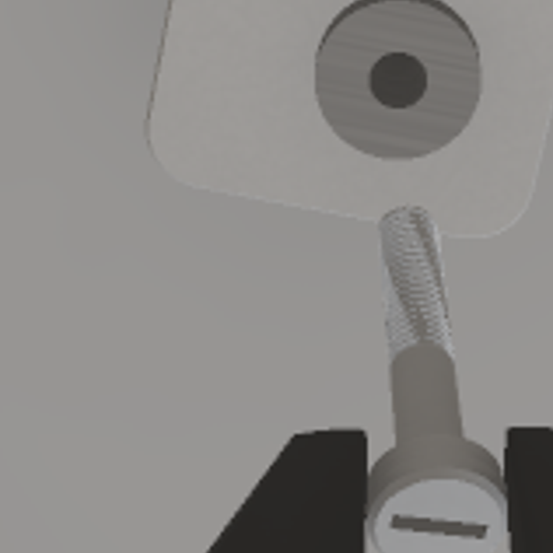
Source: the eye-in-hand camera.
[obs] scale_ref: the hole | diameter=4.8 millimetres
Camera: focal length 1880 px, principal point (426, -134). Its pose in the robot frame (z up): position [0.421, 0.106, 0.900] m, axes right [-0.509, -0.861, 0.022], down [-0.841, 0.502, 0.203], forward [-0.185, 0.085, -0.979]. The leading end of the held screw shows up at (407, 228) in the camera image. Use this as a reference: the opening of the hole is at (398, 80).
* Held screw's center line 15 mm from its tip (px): (424, 387)
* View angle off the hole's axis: 18°
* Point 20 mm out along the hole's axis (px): (400, 169)
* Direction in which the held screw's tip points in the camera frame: [-0.07, -0.45, 0.89]
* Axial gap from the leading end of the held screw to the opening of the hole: 30.8 mm
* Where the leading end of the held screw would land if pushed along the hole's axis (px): (402, 80)
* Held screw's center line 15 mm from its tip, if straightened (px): (410, 330)

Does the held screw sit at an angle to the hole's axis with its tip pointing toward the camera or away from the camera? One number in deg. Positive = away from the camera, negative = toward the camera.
-15

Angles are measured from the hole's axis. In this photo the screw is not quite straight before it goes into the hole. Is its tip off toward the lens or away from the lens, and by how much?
Toward the lens, 15°

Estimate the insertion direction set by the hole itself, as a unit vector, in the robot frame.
[0.00, 0.00, -1.00]

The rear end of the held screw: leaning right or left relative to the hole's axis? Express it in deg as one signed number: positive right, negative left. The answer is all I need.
3

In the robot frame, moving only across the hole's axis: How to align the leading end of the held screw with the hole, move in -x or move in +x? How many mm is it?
0.2 mm +x

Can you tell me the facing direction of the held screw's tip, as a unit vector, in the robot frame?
[0.25, -0.08, -0.97]

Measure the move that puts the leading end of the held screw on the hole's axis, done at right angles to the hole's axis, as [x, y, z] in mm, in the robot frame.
[0.2, 0.3, 0.0]
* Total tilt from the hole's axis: 15°
